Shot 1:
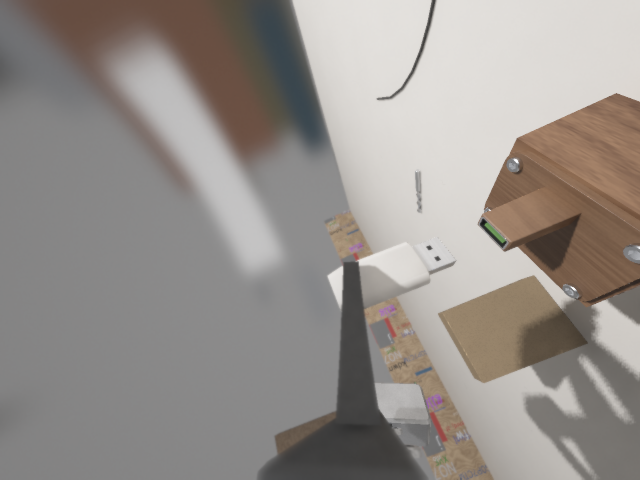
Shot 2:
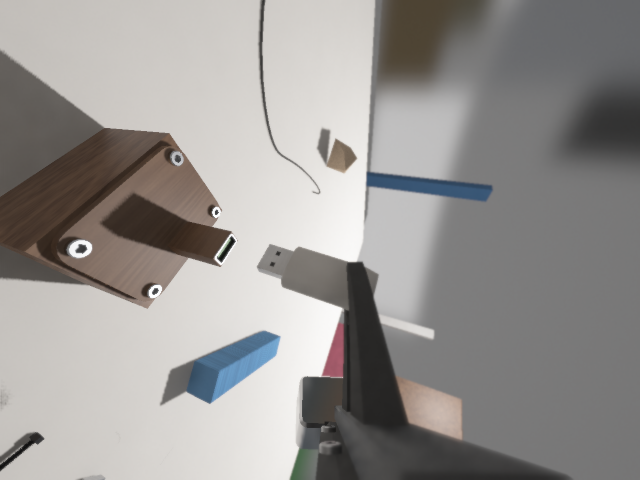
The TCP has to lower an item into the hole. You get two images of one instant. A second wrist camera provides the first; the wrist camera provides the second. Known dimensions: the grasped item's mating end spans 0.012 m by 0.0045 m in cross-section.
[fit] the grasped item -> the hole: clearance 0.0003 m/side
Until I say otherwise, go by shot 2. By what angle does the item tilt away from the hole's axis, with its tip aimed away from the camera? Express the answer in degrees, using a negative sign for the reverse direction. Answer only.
-6
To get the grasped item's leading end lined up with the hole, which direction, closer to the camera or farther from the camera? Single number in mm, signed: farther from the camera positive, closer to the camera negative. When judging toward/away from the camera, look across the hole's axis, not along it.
-0.5
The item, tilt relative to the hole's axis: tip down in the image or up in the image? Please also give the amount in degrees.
3° up
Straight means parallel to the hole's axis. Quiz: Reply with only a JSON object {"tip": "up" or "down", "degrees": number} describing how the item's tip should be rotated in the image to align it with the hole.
{"tip": "down", "degrees": 3}
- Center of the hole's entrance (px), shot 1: (492, 232)
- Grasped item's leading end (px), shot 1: (445, 250)
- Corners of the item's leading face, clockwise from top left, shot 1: (437, 236), (457, 260), (453, 265), (434, 242)
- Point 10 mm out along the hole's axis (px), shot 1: (468, 243)
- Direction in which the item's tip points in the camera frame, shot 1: [0.93, -0.35, 0.04]
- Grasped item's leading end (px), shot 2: (264, 257)
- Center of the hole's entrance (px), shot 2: (226, 249)
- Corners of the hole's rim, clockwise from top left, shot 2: (231, 234), (236, 241), (221, 263), (215, 257)
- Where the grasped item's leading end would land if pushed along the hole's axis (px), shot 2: (227, 248)
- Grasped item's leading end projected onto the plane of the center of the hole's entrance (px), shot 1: (491, 231)
